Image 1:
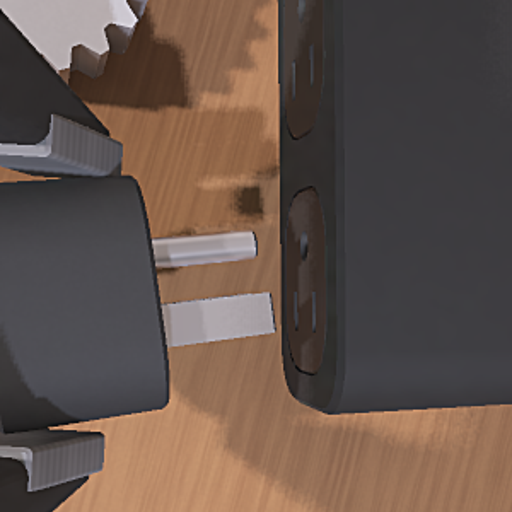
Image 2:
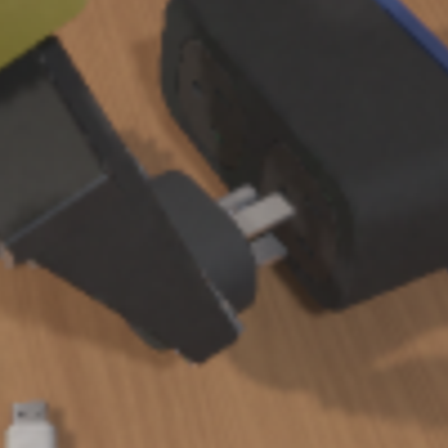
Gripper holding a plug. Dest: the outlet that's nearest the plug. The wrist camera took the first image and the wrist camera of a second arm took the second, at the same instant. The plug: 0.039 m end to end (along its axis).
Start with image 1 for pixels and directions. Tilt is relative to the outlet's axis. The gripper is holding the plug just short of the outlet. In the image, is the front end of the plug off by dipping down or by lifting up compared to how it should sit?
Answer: up
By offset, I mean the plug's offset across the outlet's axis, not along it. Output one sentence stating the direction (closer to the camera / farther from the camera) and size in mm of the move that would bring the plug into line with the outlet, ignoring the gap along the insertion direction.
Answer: Move it 4.4 mm farther from the camera.
